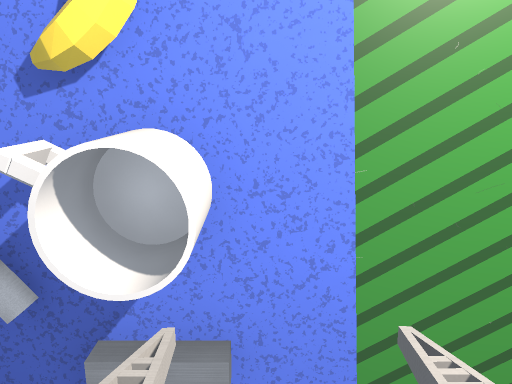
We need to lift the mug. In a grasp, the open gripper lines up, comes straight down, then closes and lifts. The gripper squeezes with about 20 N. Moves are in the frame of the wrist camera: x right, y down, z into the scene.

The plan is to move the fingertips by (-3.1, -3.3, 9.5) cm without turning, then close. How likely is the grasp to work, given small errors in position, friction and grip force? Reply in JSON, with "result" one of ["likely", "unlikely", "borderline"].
{"result": "likely"}

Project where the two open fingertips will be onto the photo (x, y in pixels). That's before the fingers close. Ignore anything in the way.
(154, 219) and (285, 218)

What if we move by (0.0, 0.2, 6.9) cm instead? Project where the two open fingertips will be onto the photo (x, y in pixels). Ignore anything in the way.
(202, 291) and (350, 290)

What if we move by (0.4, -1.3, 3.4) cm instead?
(200, 275) and (378, 274)

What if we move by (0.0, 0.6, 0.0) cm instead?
(175, 353) and (397, 352)

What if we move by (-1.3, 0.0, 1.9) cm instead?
(151, 318) and (347, 317)

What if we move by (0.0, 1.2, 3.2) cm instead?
(190, 337) and (371, 336)
